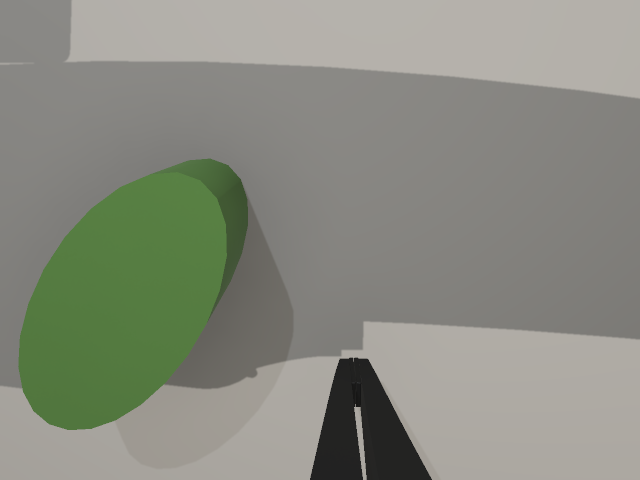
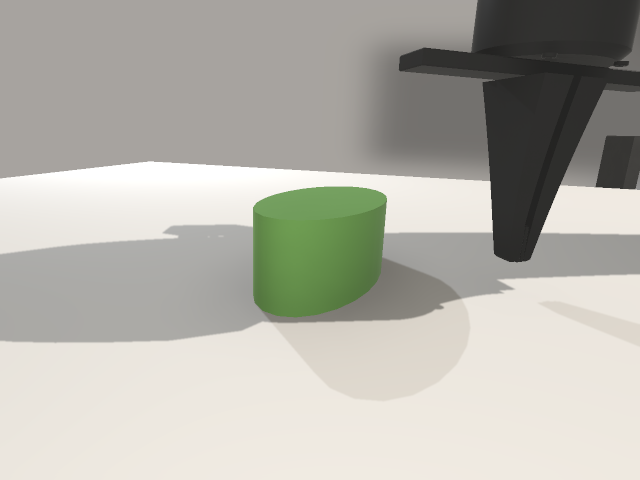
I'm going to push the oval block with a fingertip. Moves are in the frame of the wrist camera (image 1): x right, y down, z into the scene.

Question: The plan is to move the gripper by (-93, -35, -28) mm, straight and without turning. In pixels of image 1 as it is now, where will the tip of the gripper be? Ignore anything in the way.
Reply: (85, 289)

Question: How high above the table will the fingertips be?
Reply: 34 mm

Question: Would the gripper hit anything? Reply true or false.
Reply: true
